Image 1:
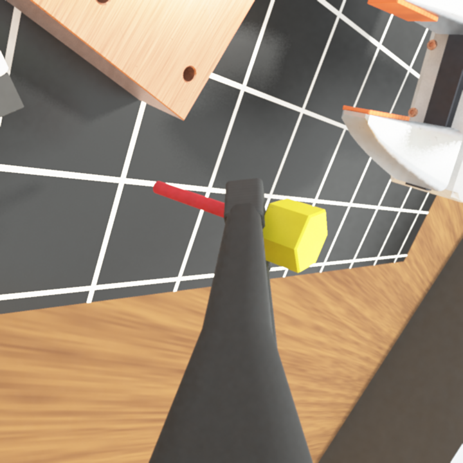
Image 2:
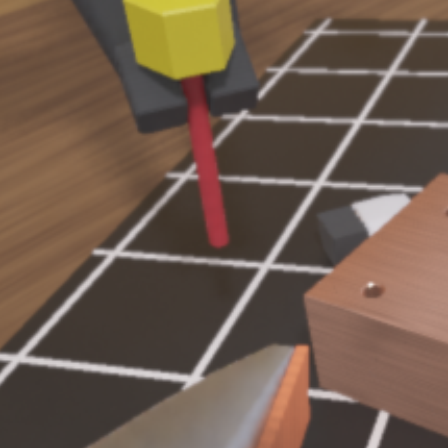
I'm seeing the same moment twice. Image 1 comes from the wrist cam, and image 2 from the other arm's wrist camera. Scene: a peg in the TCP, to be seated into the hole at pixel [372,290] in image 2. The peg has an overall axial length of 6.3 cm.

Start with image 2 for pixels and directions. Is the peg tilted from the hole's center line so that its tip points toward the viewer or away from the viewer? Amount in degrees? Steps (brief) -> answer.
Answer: If it were straight, the peg would be seen about 60° from end-on
It's seen about 49° from end-on
Its rear end leans 60 - 49 = 11° toward the viewer, so its tip points away from the viewer
Final answer: Away, 11°

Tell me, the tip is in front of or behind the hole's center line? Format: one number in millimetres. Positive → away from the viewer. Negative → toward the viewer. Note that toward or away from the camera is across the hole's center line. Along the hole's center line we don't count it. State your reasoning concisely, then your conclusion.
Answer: Image 2: tip at [219, 241], hole at [372, 290]
Image 1: tip at [157, 186], hole at [189, 74]
Let g be the gap along the axis, d the offset away from image 2's camera, and s the offset to the right in image 2
s ≈ -33.8 mm
In image 2 it looks 16.2 mm out along the axis: 0.81 g + 0.58 d + 0.06 s = 16.2
In image 1 it looks 0.2 mm out along the axis: 0.65 g - 0.69 d - 0.32 s = 0.2
Solving: g = 6.9 mm, d = 21.8 mm
Final answer: 21.8

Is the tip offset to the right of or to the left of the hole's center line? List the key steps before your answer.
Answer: Tip at [219, 241], hole at [372, 290]
Gap along the axis ≈ 6.9 mm
Pushed straight in, it lands at [225, 264]
Its miss has a component of 140.4 px to the left
Scale that way ≈ 4.15 px/mm
Offset = 140.4 / 4.15 = 33.8 mm
Final answer: Left

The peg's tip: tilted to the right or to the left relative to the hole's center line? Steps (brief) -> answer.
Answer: Tip at [219, 241]
50 mm back along its center line: [186, 51]
If it were straight, that would be at [167, 36]
The difference has a component of 18.8 px to the right
At about 5.04 px/mm, that's 18.8 / 5.04 = 3.7 mm
Its rear end leans asin(3.7 / 50) = 4° that way, so its tip points to the left
Final answer: Left
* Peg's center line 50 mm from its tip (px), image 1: [275, 228]
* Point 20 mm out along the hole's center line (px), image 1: [228, 88]
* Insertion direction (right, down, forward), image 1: [-0.68, -0.44, 0.59]
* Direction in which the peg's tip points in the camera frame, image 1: [-0.79, -0.30, 0.53]
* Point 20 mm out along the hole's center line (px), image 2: [364, 216]
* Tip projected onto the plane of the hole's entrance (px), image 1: [146, 179]
